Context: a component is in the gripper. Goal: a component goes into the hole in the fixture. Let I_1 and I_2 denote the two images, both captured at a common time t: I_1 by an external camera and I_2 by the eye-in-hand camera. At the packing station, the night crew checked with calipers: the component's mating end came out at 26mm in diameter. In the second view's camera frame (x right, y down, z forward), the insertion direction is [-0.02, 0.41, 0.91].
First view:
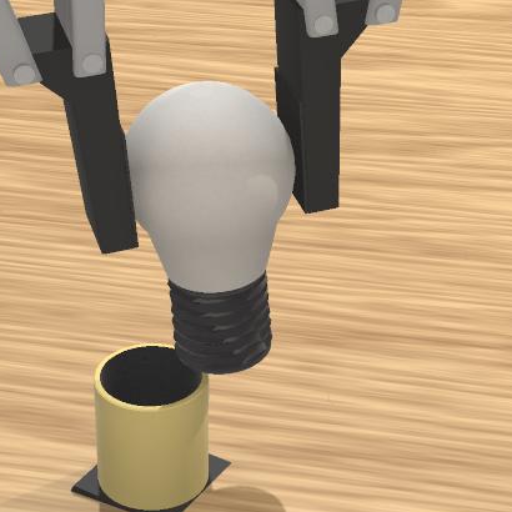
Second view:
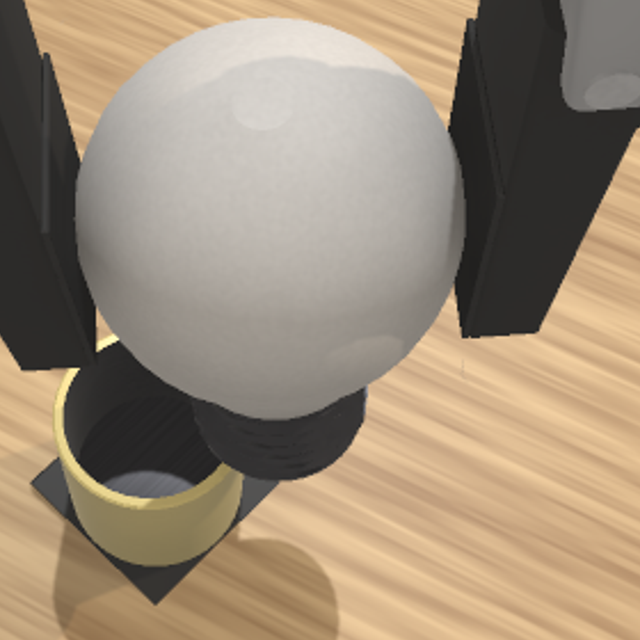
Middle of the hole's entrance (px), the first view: (151, 375)
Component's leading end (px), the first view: (224, 347)
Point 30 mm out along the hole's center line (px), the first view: (149, 279)
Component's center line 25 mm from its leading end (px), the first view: (216, 267)
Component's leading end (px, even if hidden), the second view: (279, 403)
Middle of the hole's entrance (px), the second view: (150, 414)
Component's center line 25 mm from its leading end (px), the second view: (275, 329)
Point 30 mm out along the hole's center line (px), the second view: (143, 331)
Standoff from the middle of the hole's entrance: 6.6 mm
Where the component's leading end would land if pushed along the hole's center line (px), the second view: (276, 419)
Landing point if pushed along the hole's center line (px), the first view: (223, 368)
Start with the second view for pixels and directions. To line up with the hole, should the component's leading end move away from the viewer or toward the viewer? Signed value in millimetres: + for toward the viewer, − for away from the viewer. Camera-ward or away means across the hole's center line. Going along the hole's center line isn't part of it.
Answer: -0.1
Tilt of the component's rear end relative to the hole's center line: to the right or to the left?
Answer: Left
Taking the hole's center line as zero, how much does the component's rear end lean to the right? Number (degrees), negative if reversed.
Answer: -5
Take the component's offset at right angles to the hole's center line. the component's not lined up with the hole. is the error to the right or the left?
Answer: to the right
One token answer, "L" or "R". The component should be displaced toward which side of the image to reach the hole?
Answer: L
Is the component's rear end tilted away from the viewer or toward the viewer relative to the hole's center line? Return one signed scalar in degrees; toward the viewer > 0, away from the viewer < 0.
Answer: -1
